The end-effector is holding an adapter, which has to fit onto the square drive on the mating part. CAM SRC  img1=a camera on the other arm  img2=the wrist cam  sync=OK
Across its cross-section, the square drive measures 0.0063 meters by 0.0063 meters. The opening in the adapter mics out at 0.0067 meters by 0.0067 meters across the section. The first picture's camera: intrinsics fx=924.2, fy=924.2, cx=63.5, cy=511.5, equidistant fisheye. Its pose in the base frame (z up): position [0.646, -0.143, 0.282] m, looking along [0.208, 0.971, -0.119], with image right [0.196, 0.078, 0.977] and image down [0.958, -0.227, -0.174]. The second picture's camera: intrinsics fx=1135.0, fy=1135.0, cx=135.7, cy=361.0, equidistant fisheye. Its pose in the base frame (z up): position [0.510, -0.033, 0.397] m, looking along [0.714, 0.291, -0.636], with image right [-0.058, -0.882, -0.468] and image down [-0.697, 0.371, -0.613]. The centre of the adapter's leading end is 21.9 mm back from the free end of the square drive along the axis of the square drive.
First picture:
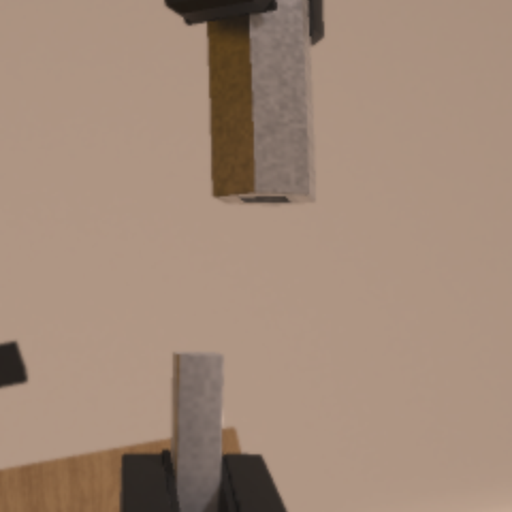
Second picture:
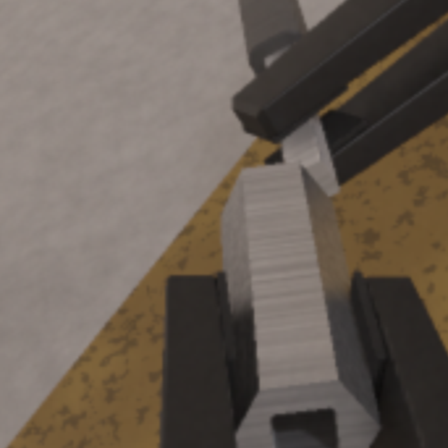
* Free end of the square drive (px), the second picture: (313, 184)

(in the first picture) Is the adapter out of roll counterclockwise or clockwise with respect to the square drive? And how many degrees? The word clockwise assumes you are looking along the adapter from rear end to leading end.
Clockwise, 22°

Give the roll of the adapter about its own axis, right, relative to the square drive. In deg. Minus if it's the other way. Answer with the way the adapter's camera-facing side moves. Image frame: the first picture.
-22
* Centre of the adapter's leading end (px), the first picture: (265, 199)
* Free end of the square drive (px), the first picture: (197, 353)

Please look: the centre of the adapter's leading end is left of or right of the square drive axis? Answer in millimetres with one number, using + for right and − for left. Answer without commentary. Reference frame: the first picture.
9.1

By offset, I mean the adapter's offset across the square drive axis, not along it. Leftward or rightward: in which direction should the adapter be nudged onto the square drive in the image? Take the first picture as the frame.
Leftward
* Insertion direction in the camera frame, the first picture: [0.00, 0.97, 0.23]
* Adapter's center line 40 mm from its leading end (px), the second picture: (298, 380)

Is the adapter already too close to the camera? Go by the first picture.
No

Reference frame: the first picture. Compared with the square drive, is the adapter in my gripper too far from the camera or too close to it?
It's too far from the camera.

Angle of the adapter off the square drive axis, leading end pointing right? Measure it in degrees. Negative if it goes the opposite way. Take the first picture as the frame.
1
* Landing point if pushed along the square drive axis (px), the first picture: (263, 353)
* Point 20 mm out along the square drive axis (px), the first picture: (199, 207)
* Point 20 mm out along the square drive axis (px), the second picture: (327, 244)
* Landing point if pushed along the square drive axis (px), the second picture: (266, 145)
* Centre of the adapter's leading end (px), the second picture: (276, 207)

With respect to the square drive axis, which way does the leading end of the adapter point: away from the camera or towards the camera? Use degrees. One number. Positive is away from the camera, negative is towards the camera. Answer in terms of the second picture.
-1
